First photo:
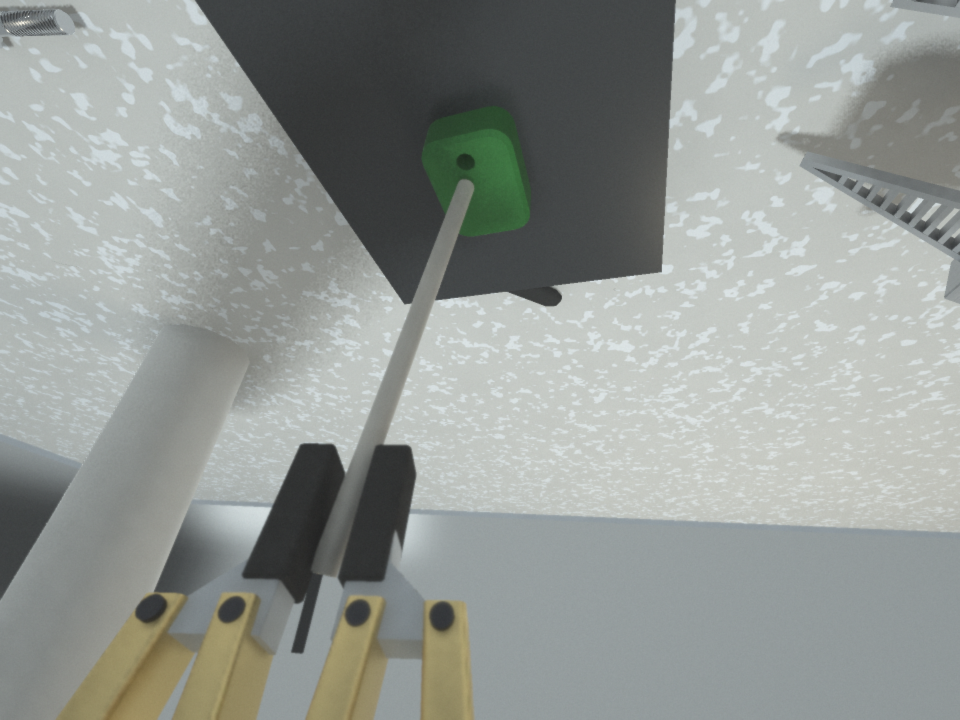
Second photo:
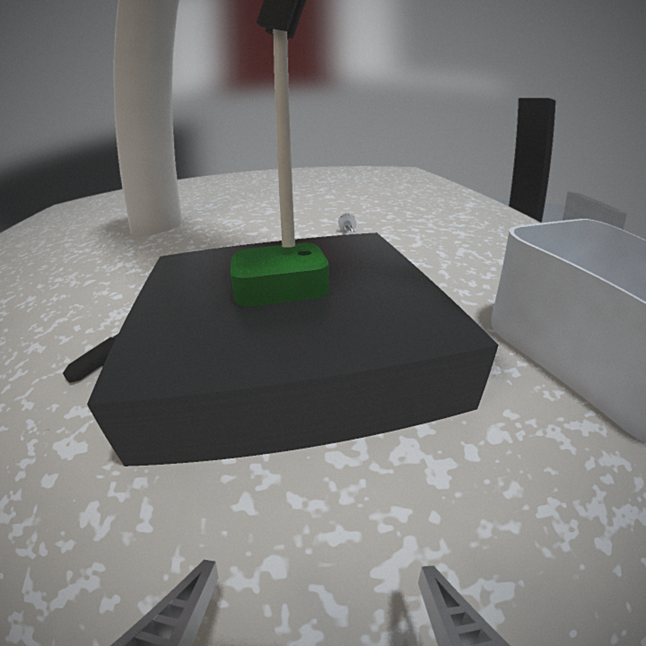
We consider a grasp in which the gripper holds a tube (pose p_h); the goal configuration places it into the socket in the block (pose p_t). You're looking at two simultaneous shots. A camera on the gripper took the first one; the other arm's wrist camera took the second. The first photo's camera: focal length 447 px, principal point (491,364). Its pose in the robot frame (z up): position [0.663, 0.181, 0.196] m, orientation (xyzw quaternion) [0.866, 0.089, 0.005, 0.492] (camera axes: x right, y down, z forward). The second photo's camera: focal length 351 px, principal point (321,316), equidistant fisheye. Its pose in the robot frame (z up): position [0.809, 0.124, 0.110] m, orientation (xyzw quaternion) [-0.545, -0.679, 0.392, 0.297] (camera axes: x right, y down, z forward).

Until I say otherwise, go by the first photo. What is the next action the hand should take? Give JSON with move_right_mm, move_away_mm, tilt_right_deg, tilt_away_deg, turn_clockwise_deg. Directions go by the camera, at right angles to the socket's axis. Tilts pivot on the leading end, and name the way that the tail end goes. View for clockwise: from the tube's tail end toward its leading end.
{"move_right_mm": -1.7, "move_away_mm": -7.2, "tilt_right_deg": 7, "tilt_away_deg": -2, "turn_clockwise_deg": 0}

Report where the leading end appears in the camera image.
(466,186)

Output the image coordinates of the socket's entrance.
(465,162)

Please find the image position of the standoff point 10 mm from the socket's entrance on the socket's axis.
(462,180)

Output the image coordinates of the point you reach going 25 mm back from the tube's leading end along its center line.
(448,233)

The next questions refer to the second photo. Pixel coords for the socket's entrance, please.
(304,252)

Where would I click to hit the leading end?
(288,245)

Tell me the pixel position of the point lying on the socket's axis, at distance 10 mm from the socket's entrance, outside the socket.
(303,232)

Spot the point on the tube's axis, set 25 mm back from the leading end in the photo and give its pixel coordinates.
(285,193)

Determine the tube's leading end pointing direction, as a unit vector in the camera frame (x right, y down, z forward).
[0.03, 0.92, 0.40]

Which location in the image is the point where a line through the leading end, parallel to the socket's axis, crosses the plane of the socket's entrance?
(289,253)

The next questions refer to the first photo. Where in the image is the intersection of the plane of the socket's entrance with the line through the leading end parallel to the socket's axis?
(467,180)
